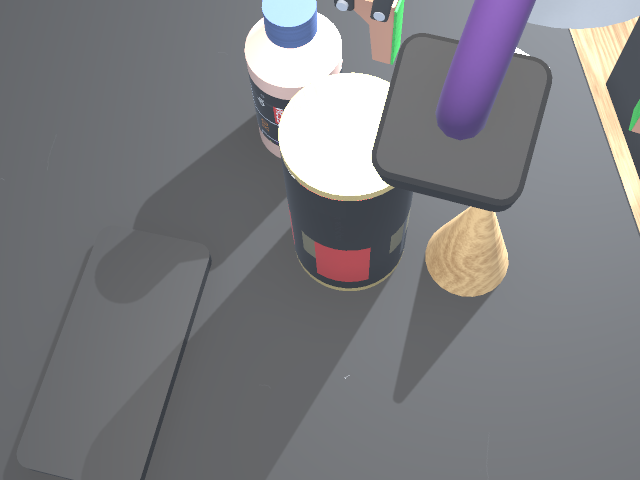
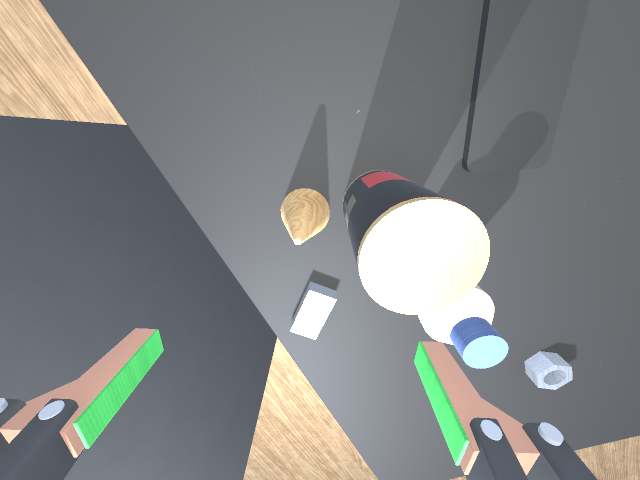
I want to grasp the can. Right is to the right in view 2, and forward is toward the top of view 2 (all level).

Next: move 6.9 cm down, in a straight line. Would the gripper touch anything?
Yes

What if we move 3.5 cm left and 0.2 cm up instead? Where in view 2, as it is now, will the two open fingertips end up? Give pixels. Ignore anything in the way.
(66, 343) and (325, 355)
